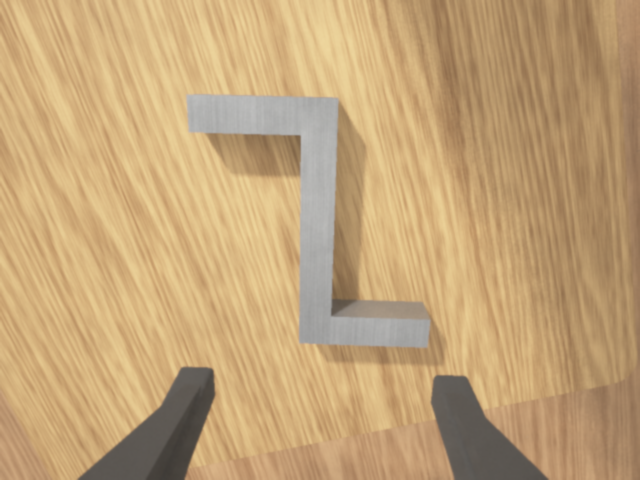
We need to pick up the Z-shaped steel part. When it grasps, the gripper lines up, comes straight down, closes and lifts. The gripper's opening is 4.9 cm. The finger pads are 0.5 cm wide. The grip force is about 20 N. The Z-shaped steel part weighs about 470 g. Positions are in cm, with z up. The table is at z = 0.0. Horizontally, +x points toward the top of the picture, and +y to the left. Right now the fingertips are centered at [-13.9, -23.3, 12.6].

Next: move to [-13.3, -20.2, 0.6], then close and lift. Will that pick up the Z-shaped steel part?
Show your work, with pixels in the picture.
Open fingertips: [209, 217] and [313, 220]
Their height above the table: 0.6 cm
Way in: a finger hits the Z-shaped steel part at [314, 235].
Answer: No

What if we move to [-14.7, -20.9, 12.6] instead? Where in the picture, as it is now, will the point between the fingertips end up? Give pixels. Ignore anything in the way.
[217, 415]

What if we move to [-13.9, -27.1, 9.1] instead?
[453, 314]

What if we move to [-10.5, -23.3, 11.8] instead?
[323, 233]

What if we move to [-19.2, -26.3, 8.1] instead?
[408, 436]

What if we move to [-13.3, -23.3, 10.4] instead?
[324, 318]

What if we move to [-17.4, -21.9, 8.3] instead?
[283, 393]
